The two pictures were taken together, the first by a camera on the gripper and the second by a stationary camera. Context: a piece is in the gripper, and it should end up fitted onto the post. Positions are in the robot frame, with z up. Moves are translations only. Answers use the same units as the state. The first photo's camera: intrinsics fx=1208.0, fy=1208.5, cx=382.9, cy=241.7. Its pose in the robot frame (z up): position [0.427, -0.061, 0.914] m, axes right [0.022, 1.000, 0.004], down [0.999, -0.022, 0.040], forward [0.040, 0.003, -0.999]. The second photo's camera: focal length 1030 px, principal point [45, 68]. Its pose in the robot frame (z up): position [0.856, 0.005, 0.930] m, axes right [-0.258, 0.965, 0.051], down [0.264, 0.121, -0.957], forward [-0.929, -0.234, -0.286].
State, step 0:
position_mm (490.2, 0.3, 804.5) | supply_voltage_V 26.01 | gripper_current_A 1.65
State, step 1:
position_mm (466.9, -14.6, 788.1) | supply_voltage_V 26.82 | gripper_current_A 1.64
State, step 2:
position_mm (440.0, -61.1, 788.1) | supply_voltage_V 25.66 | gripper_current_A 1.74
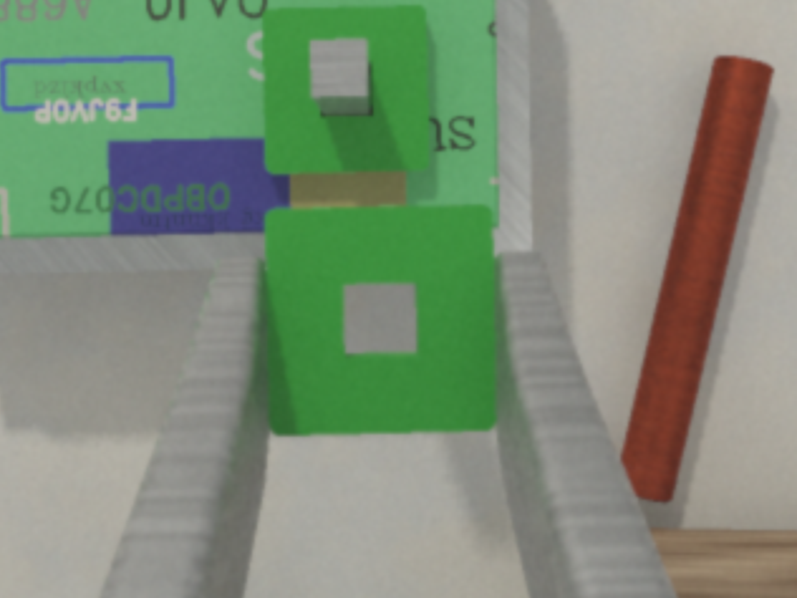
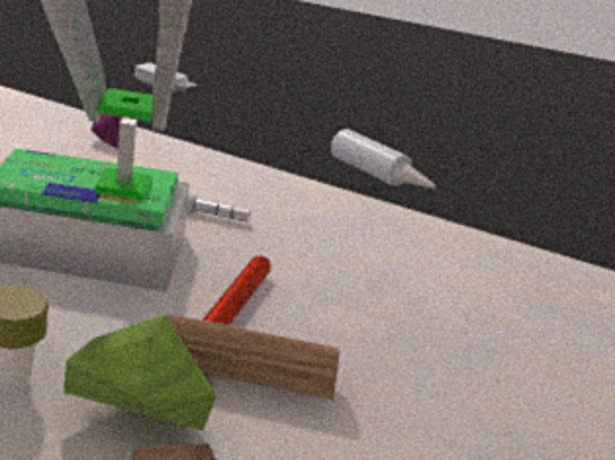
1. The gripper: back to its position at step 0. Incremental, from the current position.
(50.2, 61.4, 16.4)

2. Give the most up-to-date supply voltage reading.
25.66 V

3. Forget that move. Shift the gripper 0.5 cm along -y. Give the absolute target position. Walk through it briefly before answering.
Now at (440.0, -61.1, 788.1)
Move by (0.0, -5.0, 0.0)
x: 440.0 + 0.0 = 440.0
y: -61.1 - 5.0 = -66.1
z: 788.1 + 0.0 = 788.1
=> (440.0, -66.1, 788.1)
